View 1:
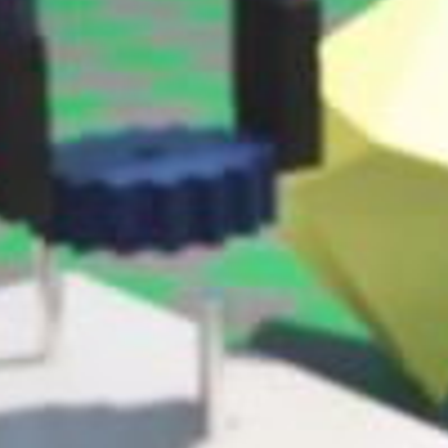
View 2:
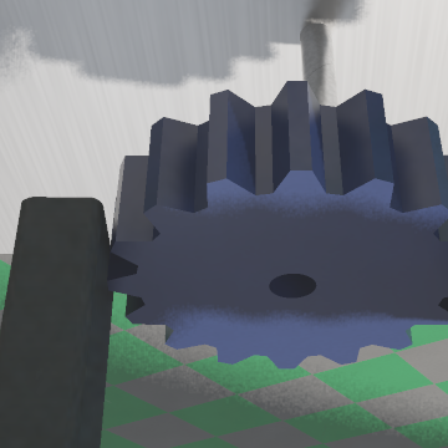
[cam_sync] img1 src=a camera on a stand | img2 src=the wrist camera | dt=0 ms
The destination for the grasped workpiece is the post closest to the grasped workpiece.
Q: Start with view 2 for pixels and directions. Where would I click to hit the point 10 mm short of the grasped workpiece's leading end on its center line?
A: [292, 267]
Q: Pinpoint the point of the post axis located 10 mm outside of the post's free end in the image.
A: [330, 226]
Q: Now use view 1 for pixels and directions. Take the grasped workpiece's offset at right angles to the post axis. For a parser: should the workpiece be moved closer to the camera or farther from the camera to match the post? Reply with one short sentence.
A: It should be moved closer to the camera.
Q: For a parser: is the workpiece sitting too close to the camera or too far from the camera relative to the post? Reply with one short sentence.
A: It is too far from the camera.
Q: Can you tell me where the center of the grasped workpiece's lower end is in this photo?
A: [153, 222]
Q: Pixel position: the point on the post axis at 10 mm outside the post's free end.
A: [209, 238]
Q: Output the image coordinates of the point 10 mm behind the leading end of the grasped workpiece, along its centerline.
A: [150, 167]
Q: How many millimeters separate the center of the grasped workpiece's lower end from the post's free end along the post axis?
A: 11.9 mm
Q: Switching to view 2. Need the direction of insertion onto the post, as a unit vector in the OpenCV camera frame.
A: [0.00, -0.81, 0.59]
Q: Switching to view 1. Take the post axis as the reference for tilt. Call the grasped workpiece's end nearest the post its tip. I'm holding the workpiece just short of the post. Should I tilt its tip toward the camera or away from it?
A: Away from the camera.
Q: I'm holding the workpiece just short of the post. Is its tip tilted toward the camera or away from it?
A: Toward the camera.
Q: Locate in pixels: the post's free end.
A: [210, 292]
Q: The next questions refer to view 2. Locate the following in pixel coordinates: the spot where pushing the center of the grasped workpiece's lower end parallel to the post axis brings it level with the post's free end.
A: [286, 131]
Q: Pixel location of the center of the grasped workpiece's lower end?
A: [289, 202]
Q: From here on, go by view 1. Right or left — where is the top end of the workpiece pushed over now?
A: It is pushed over to the left.
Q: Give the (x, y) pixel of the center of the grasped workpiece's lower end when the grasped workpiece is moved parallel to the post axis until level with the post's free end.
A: [156, 286]
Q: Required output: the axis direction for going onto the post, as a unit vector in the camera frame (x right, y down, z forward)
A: [0.03, 0.89, 0.46]
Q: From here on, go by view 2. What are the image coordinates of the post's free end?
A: [326, 169]
